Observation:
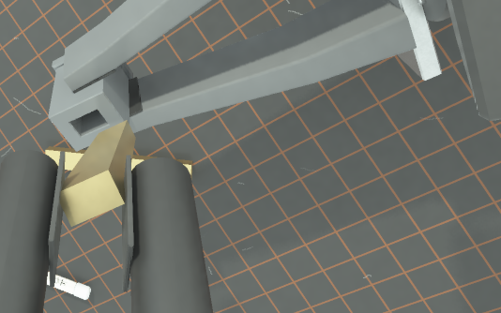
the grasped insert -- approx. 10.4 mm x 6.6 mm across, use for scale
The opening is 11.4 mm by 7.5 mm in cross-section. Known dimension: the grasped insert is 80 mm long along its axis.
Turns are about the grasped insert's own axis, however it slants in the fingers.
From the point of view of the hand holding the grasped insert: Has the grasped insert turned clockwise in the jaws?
no
